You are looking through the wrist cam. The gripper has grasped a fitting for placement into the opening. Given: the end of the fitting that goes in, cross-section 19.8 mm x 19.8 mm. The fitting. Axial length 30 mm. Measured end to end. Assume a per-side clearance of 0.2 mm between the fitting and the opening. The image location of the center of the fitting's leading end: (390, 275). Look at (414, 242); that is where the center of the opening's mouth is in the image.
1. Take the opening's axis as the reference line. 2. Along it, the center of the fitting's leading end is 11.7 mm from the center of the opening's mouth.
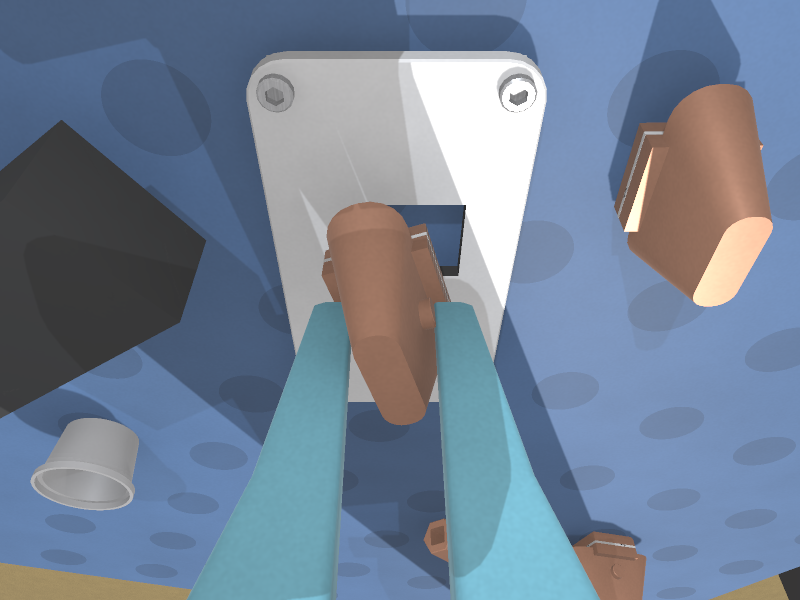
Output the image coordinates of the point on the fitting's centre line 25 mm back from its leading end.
(390, 363)
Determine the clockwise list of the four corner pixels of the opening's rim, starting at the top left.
(365, 204), (466, 204), (458, 275), (368, 275)
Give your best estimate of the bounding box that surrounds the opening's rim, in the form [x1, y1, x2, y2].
[365, 204, 466, 275]
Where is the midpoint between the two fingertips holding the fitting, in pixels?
(393, 308)
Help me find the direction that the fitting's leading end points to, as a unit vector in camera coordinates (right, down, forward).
[0.00, -0.61, 0.79]
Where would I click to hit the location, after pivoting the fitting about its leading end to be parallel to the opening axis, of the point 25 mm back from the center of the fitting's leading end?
(390, 379)
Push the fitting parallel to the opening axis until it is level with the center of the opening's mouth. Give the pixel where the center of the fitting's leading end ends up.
(390, 236)
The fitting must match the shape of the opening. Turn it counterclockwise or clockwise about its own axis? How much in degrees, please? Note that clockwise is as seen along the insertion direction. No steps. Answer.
Clockwise, 17.5 deg
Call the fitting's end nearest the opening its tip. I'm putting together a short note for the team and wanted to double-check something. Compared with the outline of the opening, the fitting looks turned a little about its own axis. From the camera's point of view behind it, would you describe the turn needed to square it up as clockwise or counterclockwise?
Clockwise
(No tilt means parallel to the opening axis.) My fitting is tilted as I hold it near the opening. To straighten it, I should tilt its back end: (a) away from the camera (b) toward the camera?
a
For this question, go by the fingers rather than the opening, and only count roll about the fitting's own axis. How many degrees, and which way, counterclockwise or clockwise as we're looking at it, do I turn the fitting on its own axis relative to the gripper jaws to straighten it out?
17.5 degrees clockwise
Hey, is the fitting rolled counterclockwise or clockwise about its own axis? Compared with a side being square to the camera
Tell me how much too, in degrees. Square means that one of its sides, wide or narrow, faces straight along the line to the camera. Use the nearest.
Counterclockwise, 17.6 deg
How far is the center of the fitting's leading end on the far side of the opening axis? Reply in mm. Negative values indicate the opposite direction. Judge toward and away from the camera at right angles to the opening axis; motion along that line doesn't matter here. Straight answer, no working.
-1.9
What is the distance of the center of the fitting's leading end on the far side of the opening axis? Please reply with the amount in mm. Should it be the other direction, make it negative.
-1.9
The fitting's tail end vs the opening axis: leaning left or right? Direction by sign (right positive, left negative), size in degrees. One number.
0.5
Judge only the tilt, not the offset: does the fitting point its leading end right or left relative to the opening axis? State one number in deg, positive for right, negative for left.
-0.5
